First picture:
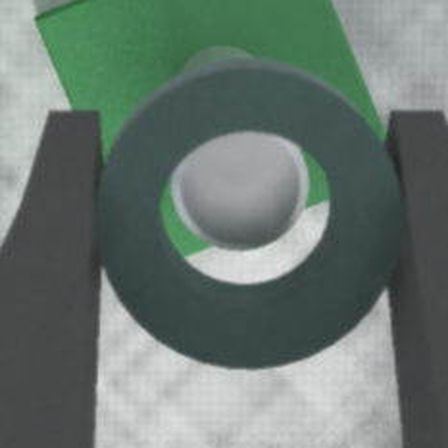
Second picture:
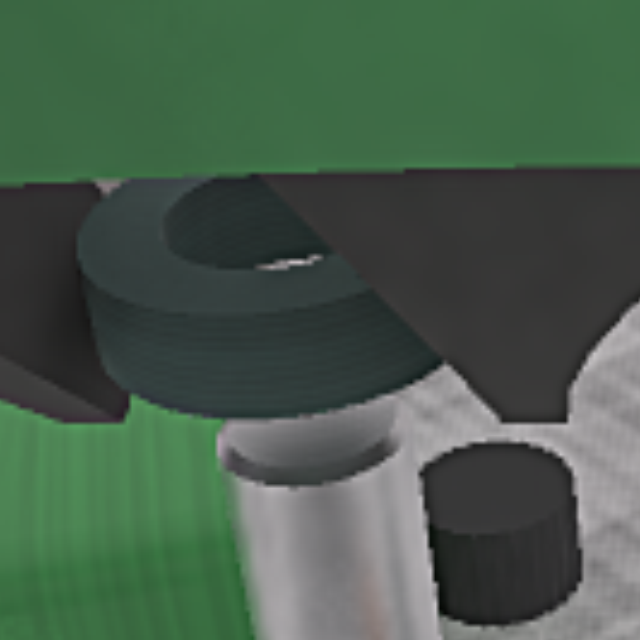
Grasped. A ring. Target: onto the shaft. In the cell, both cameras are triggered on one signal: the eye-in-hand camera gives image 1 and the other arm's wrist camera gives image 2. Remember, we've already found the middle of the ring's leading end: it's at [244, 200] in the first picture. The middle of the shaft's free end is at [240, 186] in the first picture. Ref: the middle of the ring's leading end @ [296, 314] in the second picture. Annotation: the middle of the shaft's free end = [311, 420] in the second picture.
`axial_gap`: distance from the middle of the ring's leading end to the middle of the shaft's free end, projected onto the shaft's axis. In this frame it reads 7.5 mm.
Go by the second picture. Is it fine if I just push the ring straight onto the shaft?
Yes. It's lined up and straight, so push it straight on.
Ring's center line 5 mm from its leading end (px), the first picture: [247, 214]
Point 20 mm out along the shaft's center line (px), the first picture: [251, 241]
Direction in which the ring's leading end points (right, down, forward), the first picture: [0.00, -0.09, 1.00]
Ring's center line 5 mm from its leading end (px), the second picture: [283, 242]
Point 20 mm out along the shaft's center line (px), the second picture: [261, 132]
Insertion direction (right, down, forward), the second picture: [0.15, 0.77, 0.62]
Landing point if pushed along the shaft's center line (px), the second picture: [313, 417]
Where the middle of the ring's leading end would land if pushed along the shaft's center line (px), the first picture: [241, 182]

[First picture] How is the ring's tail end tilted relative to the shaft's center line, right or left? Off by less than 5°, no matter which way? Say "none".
none
